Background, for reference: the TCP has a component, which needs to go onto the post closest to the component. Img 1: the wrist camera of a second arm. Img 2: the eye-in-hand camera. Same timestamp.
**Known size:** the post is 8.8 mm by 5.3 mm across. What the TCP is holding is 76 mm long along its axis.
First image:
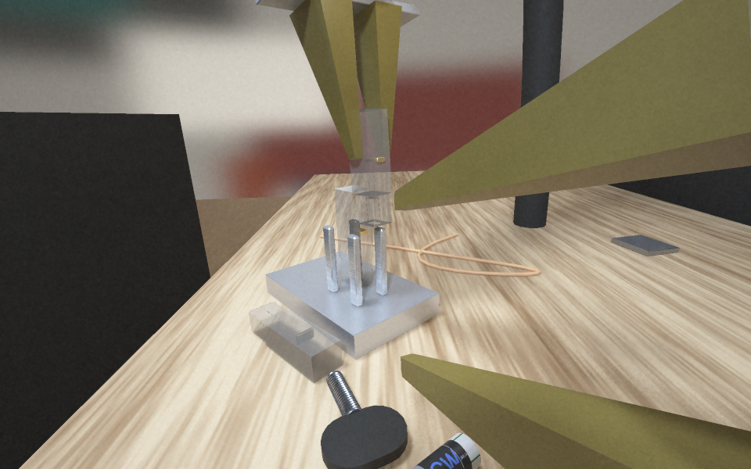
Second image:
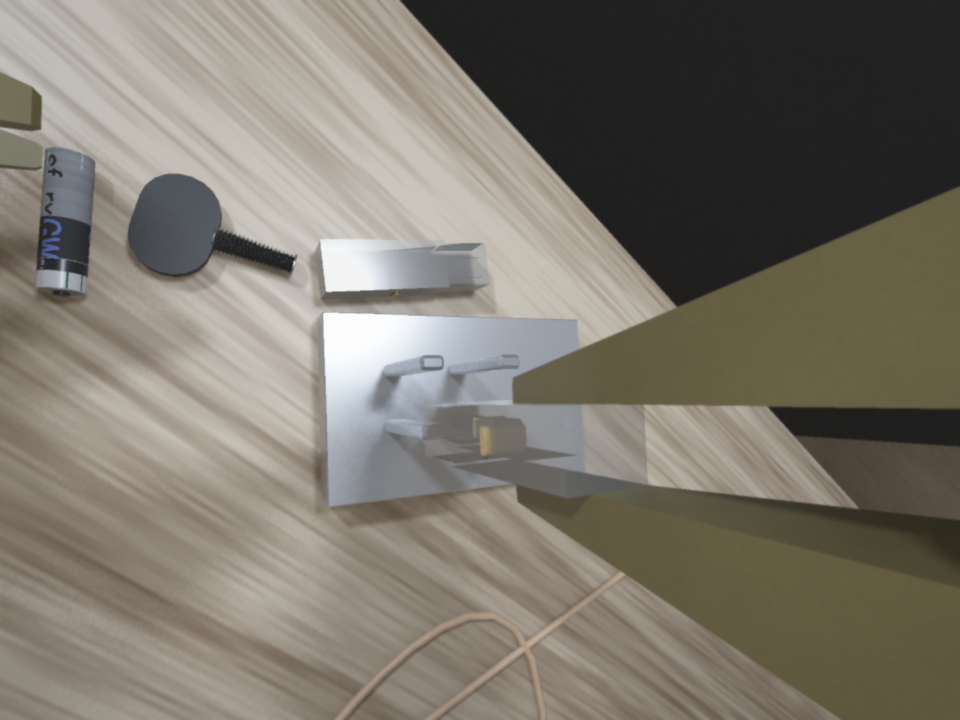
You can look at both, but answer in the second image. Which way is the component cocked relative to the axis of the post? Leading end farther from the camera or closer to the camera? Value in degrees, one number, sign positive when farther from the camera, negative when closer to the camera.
-3.4
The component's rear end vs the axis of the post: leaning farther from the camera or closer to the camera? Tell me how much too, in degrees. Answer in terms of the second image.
3.4° farther
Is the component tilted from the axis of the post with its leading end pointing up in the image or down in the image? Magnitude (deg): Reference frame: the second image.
0.7° down
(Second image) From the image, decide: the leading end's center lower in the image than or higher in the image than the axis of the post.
higher
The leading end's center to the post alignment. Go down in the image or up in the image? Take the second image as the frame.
down
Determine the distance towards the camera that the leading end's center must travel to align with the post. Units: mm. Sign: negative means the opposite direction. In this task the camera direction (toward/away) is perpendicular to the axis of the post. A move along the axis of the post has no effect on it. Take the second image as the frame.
4.6
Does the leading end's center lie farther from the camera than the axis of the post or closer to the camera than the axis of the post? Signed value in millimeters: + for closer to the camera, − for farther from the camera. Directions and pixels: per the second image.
-4.6
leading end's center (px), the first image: [374, 223]
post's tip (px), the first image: [379, 227]
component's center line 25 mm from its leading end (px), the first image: [371, 188]
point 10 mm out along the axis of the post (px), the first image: [379, 214]
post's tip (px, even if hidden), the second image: [435, 432]
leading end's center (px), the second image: [451, 428]
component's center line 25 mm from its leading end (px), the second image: [487, 433]
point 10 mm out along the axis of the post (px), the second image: [446, 433]
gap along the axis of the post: 2.7 mm
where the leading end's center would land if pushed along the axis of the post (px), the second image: [448, 428]
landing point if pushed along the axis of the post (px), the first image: [374, 226]
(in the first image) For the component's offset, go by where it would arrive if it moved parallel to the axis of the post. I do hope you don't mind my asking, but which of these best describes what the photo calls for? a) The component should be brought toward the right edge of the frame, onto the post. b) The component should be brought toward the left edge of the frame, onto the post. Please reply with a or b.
a
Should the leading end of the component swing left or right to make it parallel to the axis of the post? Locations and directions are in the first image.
left
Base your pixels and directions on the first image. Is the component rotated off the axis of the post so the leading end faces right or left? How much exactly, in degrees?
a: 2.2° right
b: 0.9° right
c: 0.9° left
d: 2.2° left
a
